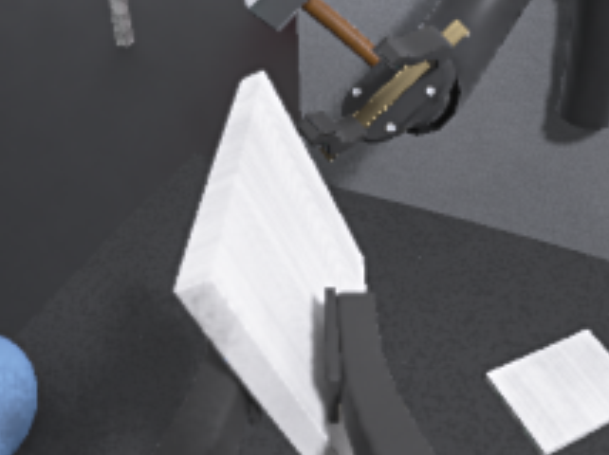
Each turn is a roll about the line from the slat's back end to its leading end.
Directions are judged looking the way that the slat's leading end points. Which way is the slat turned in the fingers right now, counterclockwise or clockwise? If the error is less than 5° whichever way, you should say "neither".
Counterclockwise
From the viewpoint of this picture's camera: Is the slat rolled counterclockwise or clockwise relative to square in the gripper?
Counterclockwise
